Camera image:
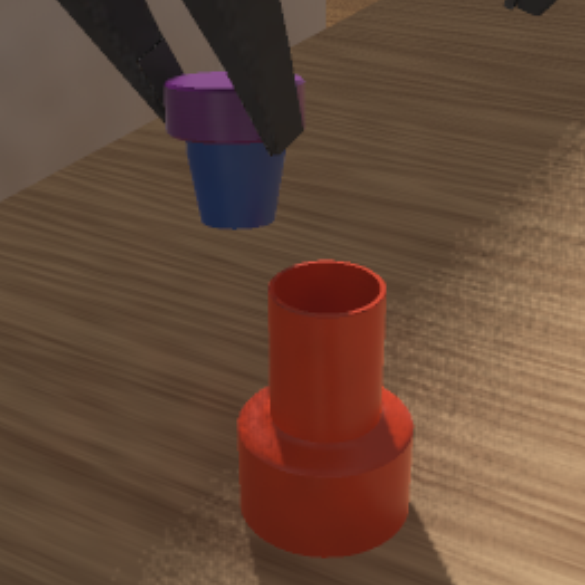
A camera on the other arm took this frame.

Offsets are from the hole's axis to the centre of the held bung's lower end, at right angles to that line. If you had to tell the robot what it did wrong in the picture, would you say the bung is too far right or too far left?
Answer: I'd say it's too far left.

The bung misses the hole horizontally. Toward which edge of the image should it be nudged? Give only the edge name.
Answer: right

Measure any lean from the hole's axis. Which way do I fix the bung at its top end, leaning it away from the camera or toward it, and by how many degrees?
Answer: Toward the camera, 11°

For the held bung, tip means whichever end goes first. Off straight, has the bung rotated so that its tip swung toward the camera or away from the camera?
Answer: Toward the camera

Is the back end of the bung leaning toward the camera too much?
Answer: No

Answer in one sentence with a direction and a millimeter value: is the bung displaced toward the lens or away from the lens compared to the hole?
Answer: It is displaced 30.1 mm away from the lens.

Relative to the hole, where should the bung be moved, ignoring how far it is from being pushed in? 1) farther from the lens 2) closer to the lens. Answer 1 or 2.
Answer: 2

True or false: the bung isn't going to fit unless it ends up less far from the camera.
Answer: True
